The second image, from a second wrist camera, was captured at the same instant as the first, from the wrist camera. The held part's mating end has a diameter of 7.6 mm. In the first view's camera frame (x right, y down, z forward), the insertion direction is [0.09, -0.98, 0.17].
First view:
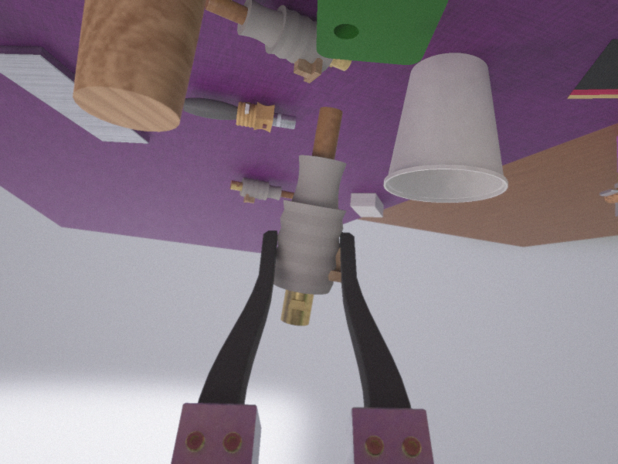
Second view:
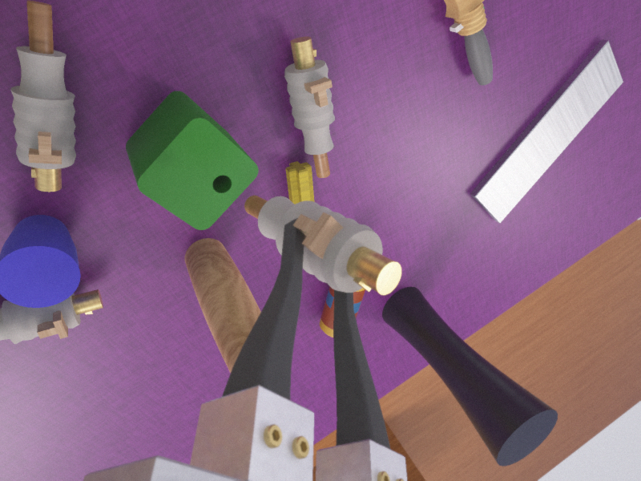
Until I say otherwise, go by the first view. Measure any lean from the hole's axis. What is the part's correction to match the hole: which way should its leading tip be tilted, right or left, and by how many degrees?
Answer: Left, 5 degrees

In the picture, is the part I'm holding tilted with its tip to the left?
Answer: No

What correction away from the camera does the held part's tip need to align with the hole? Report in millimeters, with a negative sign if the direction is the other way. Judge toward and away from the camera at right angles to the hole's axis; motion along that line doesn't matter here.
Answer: -4.7

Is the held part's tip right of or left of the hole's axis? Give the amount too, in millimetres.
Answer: left, 2.5 mm

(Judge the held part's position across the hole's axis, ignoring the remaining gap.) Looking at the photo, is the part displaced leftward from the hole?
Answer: Yes

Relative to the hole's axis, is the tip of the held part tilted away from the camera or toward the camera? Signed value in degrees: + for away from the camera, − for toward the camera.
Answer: -14
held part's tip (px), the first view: (331, 109)
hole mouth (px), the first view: (346, 32)
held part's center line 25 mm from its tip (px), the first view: (318, 186)
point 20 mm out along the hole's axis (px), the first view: (341, 89)
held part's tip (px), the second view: (252, 204)
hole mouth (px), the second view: (222, 184)
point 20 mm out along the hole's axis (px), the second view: (236, 204)
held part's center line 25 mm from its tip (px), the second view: (291, 225)
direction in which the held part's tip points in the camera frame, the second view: [-0.63, -0.34, 0.70]
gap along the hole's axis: 24.8 mm
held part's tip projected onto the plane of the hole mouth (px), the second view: (234, 179)
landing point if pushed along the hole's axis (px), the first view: (337, 40)

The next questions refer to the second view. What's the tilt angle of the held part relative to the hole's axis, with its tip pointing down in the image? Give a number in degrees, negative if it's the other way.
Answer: 5

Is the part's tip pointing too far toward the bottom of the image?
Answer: Yes
